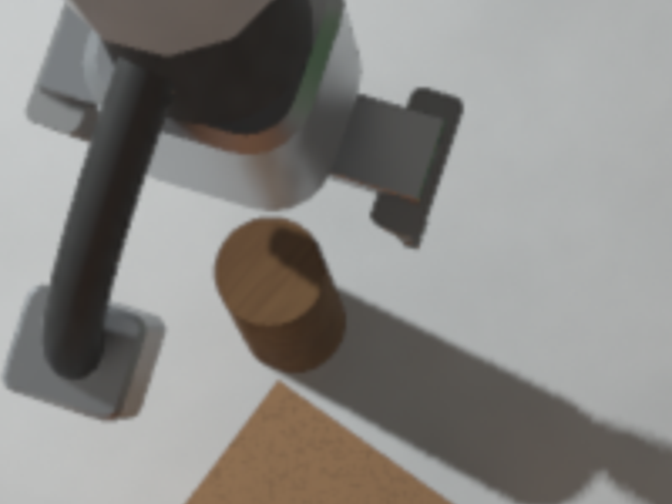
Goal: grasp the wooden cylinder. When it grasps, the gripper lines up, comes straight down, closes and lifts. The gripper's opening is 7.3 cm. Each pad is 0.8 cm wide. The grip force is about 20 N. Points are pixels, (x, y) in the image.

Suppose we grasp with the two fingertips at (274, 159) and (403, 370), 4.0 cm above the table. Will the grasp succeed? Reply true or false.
false
